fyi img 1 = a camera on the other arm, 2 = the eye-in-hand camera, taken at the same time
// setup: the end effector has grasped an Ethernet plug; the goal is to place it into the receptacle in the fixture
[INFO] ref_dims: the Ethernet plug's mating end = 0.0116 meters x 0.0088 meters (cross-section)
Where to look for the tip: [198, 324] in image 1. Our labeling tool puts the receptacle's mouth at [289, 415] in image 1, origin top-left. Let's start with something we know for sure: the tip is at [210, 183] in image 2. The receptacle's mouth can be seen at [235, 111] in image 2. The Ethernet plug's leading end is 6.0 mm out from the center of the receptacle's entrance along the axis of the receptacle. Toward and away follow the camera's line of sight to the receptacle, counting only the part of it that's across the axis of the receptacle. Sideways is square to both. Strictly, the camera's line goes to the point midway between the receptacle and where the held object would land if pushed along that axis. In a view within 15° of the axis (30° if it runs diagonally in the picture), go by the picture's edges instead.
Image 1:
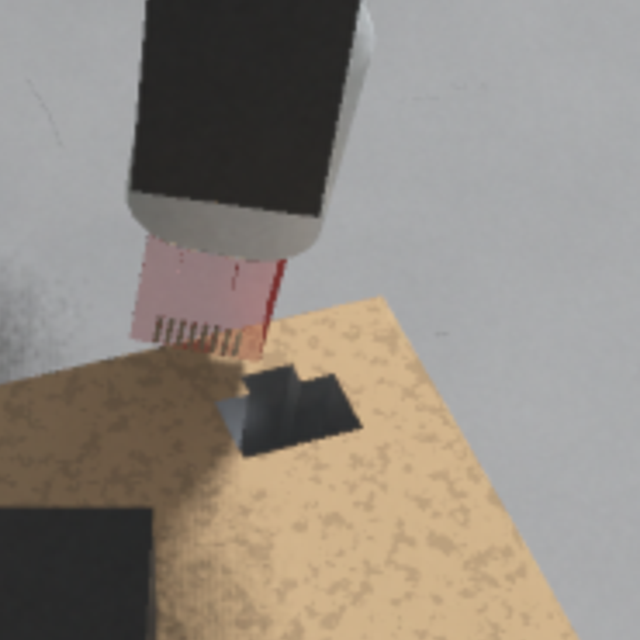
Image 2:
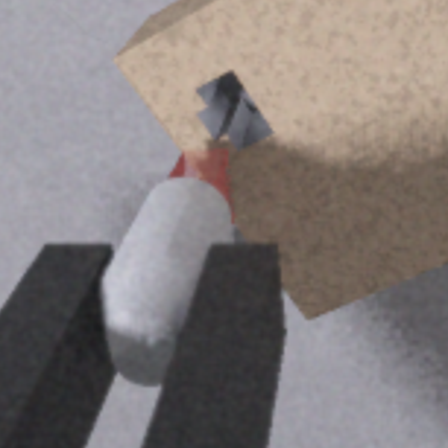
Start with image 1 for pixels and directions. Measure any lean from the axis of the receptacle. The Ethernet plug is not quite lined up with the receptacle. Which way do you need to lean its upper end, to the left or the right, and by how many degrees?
To the left, 3°
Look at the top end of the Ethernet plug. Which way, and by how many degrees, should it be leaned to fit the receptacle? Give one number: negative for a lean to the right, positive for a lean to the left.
+3°
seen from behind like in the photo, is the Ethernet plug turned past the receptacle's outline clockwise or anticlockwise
clockwise
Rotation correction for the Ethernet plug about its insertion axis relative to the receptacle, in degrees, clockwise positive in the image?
-27
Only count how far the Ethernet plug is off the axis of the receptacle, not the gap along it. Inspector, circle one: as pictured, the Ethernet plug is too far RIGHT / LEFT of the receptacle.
Left
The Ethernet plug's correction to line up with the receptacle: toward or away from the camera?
Toward
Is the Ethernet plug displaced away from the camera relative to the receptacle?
Yes
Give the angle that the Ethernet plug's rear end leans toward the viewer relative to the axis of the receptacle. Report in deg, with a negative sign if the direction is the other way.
+1
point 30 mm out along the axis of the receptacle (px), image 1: [337, 173]
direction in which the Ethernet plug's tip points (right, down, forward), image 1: [-0.15, 0.55, 0.82]
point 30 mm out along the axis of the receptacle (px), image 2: [195, 211]
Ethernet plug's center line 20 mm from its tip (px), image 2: [184, 248]
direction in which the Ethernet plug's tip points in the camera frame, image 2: [-0.02, -0.51, 0.86]
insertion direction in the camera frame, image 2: [0.01, -0.56, 0.83]
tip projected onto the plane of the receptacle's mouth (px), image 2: [217, 165]
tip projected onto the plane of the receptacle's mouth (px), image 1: [192, 368]
